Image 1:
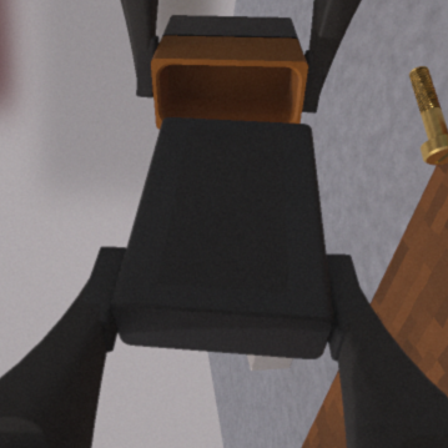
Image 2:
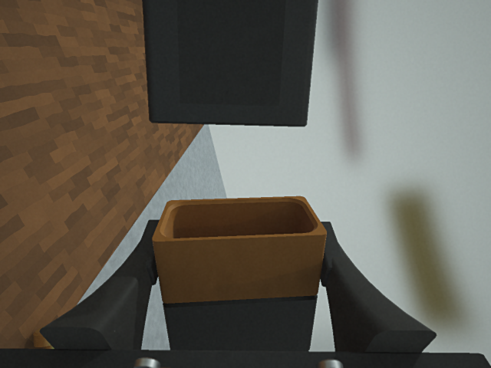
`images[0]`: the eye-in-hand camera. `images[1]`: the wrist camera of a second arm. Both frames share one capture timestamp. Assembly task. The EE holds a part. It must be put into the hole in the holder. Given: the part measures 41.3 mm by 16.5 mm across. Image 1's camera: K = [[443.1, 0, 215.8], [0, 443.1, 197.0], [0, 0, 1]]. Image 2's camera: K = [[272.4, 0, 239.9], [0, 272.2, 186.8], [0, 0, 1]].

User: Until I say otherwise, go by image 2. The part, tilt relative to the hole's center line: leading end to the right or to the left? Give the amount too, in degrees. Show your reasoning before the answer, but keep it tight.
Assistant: Leading end at (228, 123)
20 mm back along its center line: (230, 46)
If it were straight, that would be at (227, 44)
The difference has a component of 2.9 px to the right
At about 3.86 px/mm, that's 2.9 / 3.86 = 0.8 mm
Its rear end leans asin(0.8 / 20) = 2° that way, so its leading end points to the left
So: Left, 2 deg
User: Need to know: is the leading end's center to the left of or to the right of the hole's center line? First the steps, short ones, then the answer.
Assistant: Leading end at (228, 123), hole at (238, 215)
Gap along the axis ≈ 29.8 mm
Pushed straight in, it lands at (231, 215)
Its miss has a component of 7.8 px to the left
Scale that way ≈ 3.05 px/mm
Offset = 7.8 / 3.05 = 2.6 mm
So: Left
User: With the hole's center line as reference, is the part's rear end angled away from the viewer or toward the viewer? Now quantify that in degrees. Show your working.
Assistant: If it were straight, the part would be seen about 79° from end-on
It's seen about 88° from end-on
Its rear end leans 88 - 79 = 9° away from the viewer, so its leading end points toward the viewer
So: Away, 9 deg
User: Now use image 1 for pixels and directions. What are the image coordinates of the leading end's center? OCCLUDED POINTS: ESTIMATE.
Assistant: (235, 143)
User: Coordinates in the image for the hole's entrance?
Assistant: (228, 97)
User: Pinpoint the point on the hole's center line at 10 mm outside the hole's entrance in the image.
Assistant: (227, 111)
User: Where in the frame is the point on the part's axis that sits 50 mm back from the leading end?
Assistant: (223, 295)
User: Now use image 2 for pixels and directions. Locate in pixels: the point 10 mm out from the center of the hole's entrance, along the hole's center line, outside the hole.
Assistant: (238, 187)
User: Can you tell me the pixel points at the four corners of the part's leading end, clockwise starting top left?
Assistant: (149, 123), (162, 121), (291, 124), (306, 127)
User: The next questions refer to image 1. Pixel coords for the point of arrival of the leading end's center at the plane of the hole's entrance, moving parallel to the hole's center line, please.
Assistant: (235, 98)
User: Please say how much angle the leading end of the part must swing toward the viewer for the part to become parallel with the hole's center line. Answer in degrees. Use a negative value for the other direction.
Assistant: -8
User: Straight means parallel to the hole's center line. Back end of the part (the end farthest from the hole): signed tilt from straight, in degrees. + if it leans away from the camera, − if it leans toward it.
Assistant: 8°
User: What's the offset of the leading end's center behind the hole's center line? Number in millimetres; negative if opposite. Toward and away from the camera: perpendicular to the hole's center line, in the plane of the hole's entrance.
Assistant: +0.2
